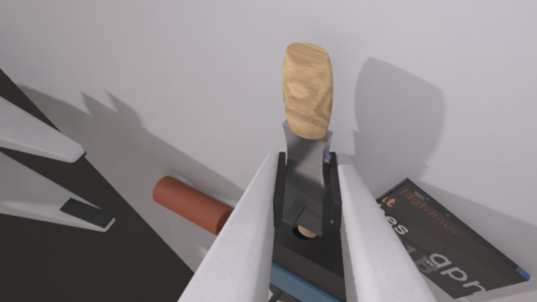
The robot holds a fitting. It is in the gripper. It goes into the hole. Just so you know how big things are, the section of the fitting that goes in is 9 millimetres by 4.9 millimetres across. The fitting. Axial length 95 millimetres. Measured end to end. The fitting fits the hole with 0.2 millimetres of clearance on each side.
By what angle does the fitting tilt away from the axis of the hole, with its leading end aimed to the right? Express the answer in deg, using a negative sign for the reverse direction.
0.1
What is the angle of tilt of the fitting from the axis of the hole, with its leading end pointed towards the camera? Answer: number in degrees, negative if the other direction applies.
-0.1
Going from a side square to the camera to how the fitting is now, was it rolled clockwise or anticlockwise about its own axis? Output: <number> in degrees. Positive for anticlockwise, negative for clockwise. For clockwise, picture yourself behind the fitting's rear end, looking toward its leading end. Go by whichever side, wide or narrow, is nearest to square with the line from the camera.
-30.4
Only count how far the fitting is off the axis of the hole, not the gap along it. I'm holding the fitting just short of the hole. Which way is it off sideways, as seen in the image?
Right.
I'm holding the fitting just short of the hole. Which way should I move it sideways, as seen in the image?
Left.
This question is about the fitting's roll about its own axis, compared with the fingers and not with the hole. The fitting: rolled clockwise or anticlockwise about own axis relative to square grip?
clockwise
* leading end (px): (307, 231)
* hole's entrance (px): (301, 233)
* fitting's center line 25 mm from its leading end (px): (307, 198)
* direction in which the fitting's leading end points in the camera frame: [0.04, 0.68, 0.73]
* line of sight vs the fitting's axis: 31.5°
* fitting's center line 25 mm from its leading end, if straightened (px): (307, 198)
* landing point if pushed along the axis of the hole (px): (307, 233)
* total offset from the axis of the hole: 2.7 mm
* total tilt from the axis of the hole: 0.1°
